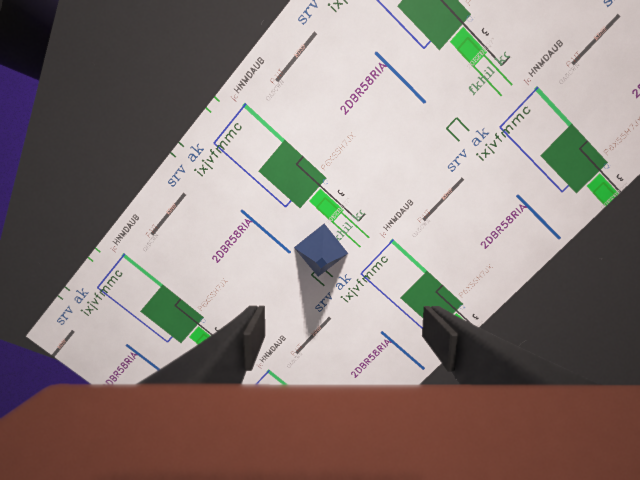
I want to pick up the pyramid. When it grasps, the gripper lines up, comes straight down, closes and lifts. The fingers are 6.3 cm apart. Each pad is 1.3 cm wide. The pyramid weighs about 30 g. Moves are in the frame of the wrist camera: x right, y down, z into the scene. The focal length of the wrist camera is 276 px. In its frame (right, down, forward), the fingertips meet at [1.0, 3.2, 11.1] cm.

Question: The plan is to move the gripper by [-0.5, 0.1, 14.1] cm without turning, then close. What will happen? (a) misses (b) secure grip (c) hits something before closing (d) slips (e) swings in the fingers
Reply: d

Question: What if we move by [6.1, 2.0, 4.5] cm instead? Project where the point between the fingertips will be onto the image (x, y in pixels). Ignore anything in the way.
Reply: [444, 332]

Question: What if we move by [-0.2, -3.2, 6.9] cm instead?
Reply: [331, 241]
